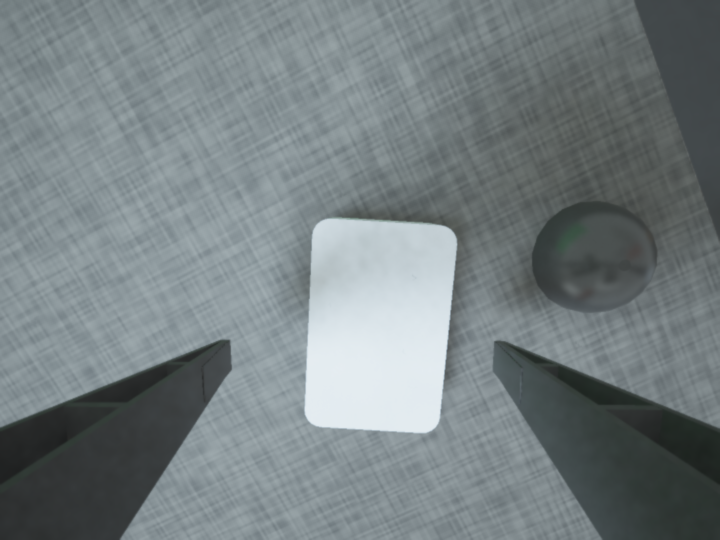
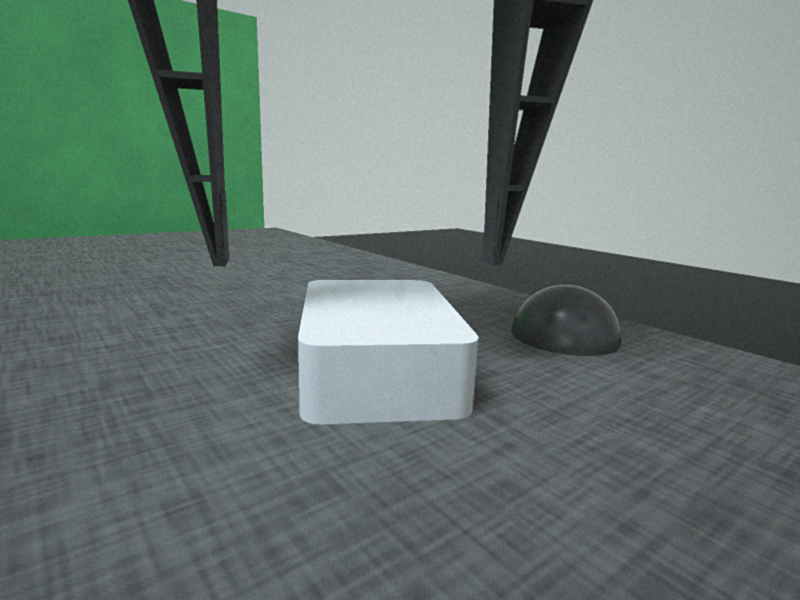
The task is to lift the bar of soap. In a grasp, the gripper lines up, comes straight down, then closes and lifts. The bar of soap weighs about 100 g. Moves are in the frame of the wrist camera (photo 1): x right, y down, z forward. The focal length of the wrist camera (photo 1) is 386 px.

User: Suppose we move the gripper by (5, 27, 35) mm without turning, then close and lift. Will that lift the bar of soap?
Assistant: Yes.

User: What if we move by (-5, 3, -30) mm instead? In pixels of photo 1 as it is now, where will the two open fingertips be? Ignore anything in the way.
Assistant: (181, 387) and (512, 389)

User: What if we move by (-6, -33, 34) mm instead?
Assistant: (244, 265) and (454, 266)
